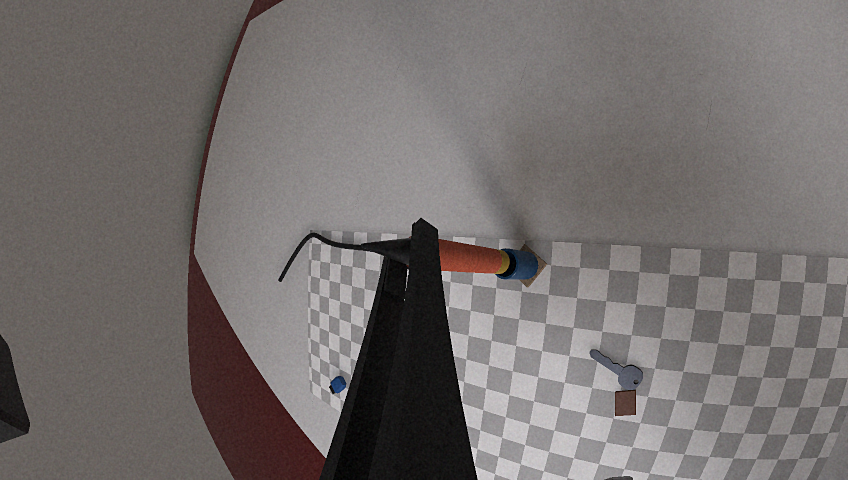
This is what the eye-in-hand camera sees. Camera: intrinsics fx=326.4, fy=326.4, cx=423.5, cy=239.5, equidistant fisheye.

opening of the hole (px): [504, 263]
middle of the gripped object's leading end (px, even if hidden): [499, 261]
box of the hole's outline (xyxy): [493, 250, 516, 276]
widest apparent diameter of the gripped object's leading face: 21 px
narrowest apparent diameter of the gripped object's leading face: 18 px
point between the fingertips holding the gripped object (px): [410, 239]
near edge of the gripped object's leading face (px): [508, 262]
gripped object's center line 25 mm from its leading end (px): [480, 259]
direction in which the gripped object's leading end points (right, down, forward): [0.67, 0.11, 0.74]
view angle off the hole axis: 28.7°
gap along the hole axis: 7.5 mm
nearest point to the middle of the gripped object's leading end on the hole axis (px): [499, 263]
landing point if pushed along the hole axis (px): [504, 262]
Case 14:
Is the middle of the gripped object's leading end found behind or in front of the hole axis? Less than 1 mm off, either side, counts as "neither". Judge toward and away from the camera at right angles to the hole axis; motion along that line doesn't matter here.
neither
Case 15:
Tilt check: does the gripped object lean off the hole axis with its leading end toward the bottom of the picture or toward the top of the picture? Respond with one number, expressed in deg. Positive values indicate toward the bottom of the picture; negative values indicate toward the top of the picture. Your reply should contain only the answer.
0.7
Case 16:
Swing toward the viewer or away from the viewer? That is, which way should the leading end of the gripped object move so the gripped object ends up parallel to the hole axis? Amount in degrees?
0.8° toward
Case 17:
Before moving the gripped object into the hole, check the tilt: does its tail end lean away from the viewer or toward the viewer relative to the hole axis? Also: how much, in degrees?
0.8° toward
